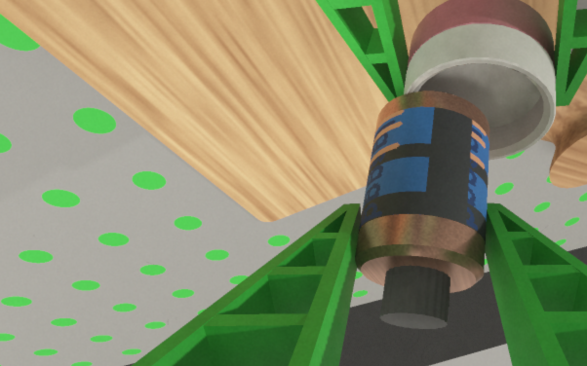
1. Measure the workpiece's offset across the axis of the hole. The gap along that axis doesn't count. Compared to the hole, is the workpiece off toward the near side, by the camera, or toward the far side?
Toward the far side, 4.9 mm.
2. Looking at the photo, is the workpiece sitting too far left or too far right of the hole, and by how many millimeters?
Too far left, 12.9 mm
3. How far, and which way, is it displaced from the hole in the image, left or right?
12.9 mm left
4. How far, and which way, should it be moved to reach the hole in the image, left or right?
12.9 mm right
